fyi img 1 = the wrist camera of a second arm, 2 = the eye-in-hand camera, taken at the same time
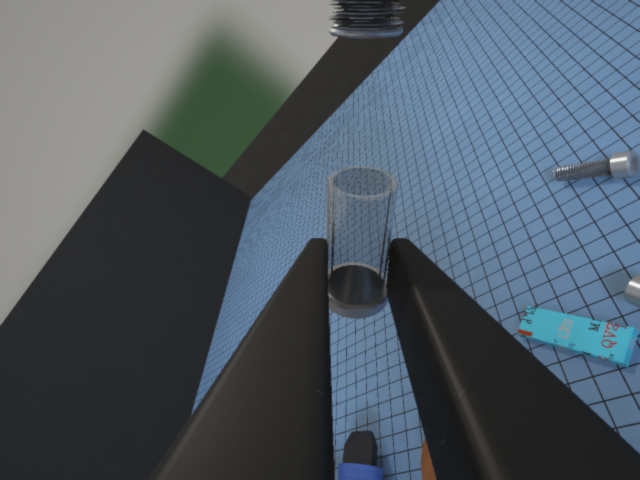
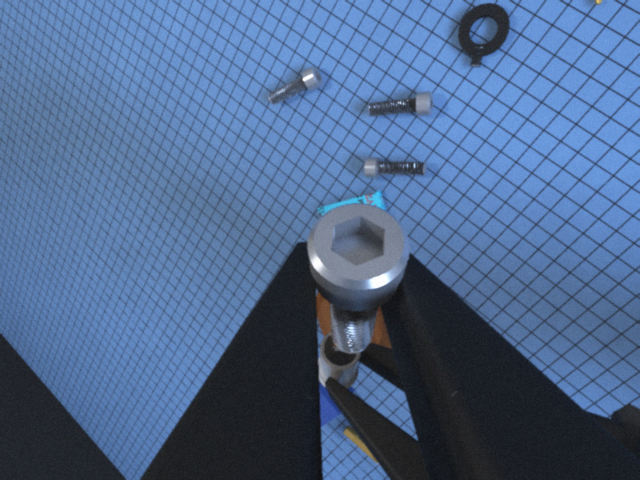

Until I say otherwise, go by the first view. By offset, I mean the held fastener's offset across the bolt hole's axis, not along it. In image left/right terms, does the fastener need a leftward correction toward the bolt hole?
No
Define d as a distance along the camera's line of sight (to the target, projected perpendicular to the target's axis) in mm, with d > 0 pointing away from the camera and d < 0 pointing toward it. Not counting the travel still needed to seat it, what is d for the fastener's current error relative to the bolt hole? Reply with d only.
-3.9
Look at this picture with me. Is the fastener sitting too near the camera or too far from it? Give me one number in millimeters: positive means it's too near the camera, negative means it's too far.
+3.9 mm
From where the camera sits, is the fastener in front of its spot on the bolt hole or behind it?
in front
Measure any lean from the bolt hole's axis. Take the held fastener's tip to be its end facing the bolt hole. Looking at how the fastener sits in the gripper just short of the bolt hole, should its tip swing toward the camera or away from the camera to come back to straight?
Its tip should swing 3° away from the camera.
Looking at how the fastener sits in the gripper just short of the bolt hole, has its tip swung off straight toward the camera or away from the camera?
Its tip has swung 3° toward the camera.
